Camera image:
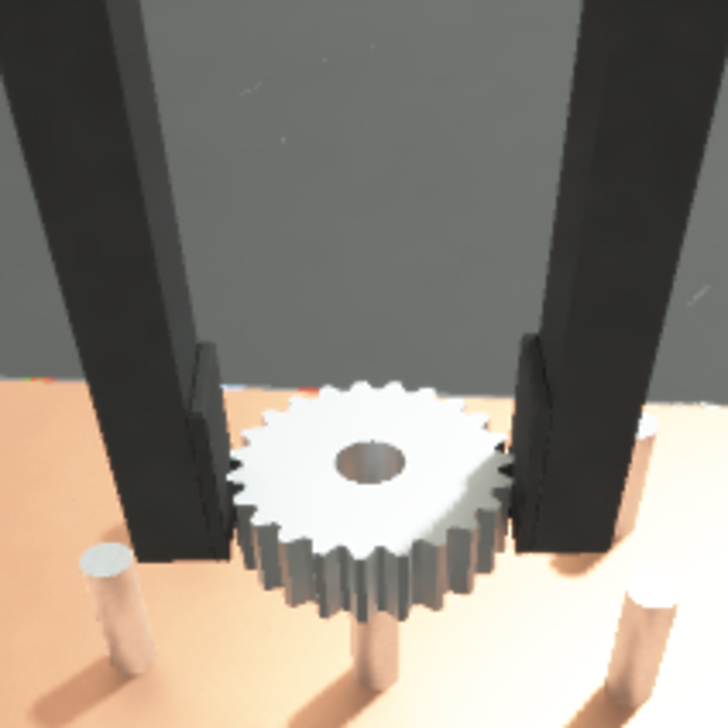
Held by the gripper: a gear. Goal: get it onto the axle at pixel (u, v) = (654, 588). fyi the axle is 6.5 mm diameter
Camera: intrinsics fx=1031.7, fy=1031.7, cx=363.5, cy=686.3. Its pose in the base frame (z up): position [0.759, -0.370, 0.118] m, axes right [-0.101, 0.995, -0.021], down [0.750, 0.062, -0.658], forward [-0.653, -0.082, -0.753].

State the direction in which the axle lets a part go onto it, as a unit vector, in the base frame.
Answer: [0.00, 0.00, -1.00]
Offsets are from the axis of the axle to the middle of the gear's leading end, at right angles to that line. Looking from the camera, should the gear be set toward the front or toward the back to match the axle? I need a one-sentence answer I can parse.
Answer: It should be set toward the back.
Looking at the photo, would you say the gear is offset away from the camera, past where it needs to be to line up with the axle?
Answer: No
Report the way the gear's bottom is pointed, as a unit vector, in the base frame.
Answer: [0.00, 0.01, -1.00]
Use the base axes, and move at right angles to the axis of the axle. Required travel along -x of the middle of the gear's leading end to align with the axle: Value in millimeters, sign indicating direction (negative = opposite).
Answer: 7.9
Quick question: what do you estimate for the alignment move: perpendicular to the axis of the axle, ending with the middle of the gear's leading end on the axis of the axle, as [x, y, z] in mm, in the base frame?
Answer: [-7.9, 32.5, 0.0]
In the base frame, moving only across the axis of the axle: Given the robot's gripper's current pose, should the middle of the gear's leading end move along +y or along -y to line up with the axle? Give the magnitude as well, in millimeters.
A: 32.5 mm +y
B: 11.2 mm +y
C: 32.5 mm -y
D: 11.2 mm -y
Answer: A
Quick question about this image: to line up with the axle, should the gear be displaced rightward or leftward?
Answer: It should be displaced rightward.
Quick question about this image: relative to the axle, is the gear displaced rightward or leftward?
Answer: It's displaced leftward.
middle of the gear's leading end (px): (371, 527)
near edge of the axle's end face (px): (654, 607)
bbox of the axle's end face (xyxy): [626, 570, 682, 607]
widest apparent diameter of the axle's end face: 56 px
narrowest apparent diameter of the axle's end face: 37 px
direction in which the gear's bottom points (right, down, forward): [0.03, 0.66, 0.75]
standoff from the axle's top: 13.9 mm
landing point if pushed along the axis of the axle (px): (373, 620)
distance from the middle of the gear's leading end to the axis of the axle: 33.5 mm
